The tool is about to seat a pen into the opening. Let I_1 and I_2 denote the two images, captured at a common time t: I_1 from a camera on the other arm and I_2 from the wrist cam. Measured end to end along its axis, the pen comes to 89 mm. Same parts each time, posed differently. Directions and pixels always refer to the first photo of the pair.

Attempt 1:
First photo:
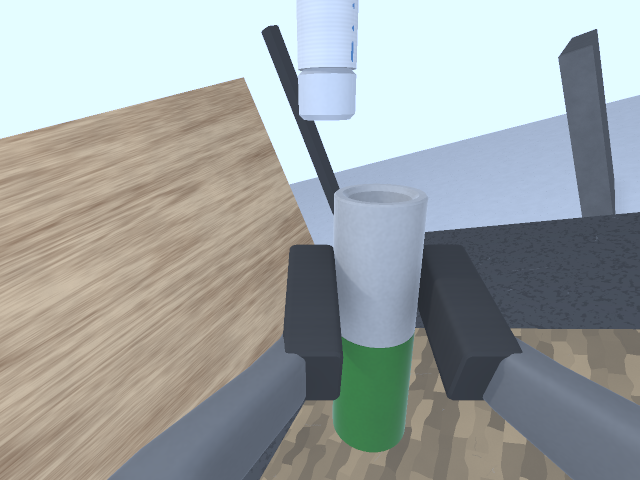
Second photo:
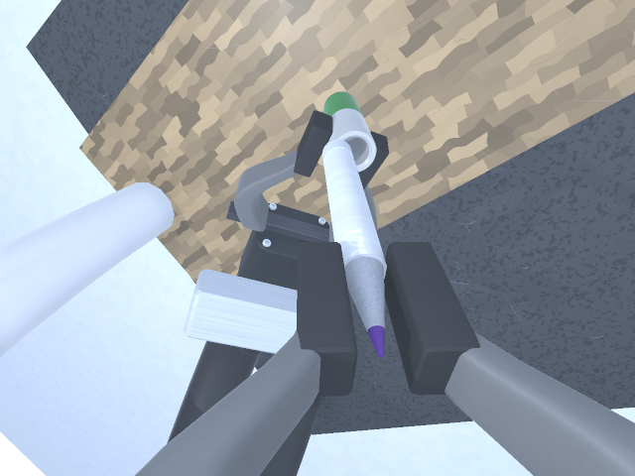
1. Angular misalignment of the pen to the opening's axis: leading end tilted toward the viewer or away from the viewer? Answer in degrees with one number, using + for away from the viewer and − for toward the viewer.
0.2
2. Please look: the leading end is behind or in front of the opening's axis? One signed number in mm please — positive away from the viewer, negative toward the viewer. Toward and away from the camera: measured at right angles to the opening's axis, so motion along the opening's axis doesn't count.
2
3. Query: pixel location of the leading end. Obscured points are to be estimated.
[326, 119]

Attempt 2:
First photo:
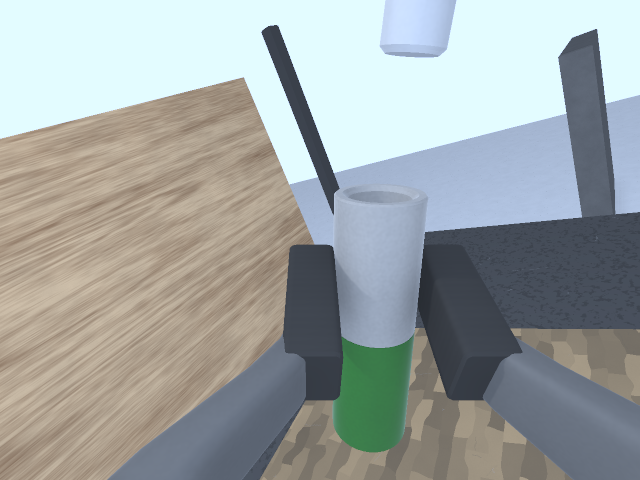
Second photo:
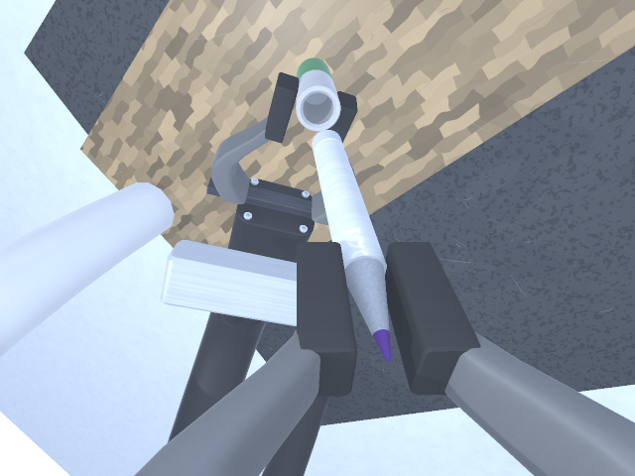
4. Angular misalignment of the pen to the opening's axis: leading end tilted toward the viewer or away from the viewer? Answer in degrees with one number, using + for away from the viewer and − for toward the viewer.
1.5
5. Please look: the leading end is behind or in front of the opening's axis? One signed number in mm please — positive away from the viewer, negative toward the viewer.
-3
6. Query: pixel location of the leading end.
[411, 54]
